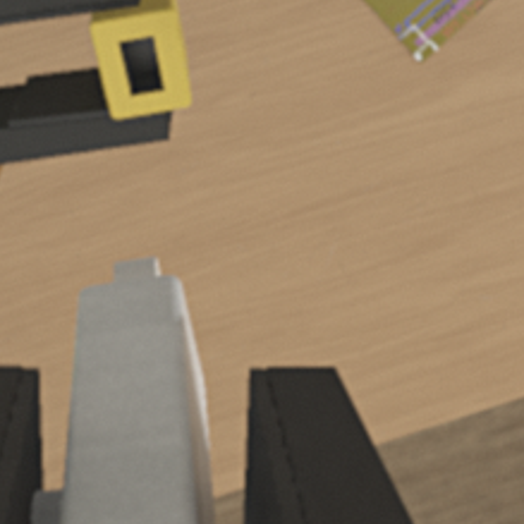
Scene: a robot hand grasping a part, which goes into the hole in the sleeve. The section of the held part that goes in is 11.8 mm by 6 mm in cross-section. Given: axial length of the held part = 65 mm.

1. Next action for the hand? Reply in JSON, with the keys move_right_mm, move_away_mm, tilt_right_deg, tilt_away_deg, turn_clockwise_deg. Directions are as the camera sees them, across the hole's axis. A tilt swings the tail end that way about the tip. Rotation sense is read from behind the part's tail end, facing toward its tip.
{"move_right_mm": 0.0, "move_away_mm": 0.0, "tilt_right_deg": 0, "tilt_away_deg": 0, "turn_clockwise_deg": 0}
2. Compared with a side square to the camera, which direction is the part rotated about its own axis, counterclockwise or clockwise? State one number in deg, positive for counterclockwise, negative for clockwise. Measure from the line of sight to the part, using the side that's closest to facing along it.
+11
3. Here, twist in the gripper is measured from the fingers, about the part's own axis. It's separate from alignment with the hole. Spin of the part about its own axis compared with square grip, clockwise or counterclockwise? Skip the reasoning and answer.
counterclockwise
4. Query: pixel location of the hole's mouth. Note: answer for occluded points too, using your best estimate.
x=141, y=66
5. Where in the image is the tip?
x=142, y=288
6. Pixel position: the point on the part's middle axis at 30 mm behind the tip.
x=144, y=473
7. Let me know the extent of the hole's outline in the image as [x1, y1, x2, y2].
[117, 35, 165, 96]
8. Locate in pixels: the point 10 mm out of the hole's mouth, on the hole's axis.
x=142, y=90
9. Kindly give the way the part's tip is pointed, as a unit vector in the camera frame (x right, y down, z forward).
[0.00, -0.54, 0.84]
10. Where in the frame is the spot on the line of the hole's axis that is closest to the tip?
x=142, y=288
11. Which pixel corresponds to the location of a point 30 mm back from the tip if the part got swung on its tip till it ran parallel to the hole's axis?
x=143, y=473
